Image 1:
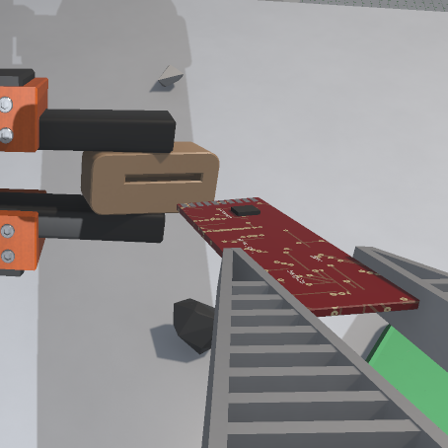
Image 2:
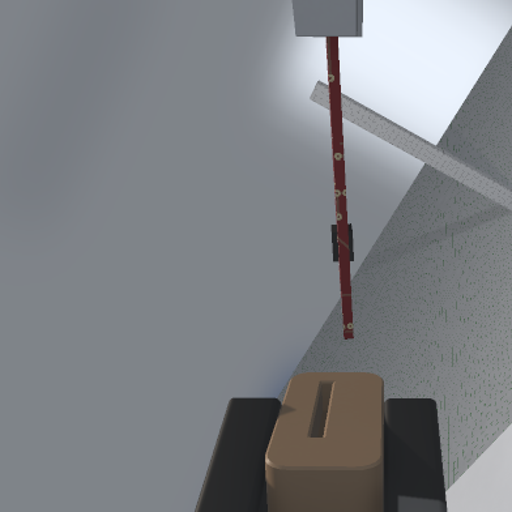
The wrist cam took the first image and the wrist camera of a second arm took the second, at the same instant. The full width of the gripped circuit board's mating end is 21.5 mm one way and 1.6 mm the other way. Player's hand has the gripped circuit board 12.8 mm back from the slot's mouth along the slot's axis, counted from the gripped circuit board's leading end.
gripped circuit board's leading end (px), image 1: (217, 203)
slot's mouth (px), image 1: (163, 178)
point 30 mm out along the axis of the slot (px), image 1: (203, 210)
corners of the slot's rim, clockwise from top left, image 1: (126, 175), (202, 174), (201, 180), (125, 182)
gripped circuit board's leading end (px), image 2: (346, 315)
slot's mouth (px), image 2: (322, 406)
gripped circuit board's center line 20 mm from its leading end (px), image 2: (340, 204)
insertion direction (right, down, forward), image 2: [0.00, 0.95, 0.32]
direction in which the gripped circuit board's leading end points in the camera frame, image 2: [0.03, 0.92, 0.40]
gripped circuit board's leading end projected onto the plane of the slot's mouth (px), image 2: (347, 381)
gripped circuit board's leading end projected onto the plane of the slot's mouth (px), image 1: (199, 190)
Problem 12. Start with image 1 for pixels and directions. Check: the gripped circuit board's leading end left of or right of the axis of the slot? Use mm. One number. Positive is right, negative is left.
10.9
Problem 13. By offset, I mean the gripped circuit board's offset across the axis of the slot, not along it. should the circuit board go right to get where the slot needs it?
no
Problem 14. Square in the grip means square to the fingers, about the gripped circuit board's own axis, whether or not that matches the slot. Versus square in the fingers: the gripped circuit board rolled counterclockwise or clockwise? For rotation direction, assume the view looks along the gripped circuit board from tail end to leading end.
counterclockwise
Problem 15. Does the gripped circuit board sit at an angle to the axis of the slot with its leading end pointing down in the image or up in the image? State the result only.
down
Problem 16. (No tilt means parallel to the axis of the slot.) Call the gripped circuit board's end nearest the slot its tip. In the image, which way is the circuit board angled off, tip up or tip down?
Tip down
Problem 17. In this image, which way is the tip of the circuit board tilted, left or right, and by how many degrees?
Right, 4 degrees
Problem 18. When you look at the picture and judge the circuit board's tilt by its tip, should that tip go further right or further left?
The tip should go further left.
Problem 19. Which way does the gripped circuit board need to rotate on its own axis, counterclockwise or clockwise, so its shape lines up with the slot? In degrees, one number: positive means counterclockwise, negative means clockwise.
-5
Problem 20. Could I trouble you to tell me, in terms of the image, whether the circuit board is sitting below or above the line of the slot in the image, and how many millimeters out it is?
Below, 3.7 mm
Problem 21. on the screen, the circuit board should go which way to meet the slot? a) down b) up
b
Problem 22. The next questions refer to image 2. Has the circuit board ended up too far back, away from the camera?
Yes
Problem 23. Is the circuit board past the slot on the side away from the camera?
Yes
